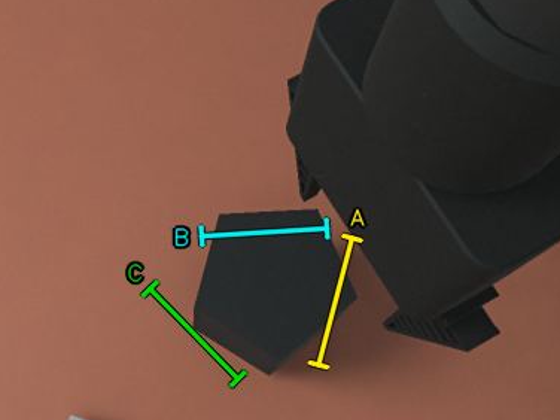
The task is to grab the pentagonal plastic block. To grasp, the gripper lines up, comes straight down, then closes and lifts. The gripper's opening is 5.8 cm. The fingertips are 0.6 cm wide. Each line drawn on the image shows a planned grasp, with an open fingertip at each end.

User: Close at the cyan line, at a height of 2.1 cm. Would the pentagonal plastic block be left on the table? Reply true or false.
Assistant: false
